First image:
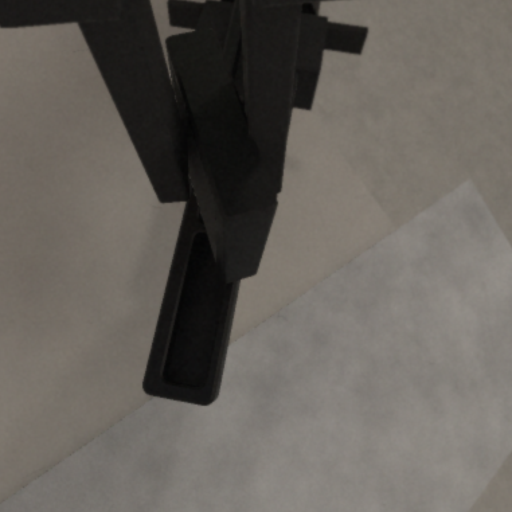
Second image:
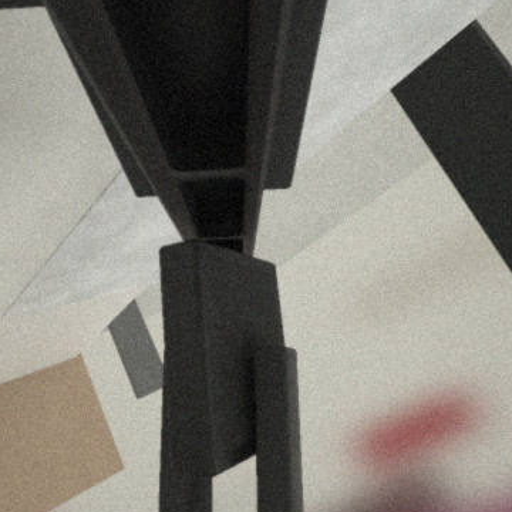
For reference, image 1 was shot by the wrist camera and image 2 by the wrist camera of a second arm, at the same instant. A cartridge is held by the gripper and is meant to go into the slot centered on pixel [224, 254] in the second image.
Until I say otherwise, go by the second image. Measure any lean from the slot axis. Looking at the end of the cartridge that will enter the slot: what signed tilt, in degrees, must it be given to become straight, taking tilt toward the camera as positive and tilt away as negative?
2°

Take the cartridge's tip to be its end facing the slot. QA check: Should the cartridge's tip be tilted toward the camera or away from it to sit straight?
The tip should be tilted 2° toward the camera.

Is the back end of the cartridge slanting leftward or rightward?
It slants rightward.

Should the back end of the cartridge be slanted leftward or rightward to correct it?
It should be slanted leftward.

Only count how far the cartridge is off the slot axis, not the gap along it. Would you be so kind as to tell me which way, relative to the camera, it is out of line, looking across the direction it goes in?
Toward the camera

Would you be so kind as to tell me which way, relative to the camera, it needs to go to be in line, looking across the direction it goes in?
Away from the camera
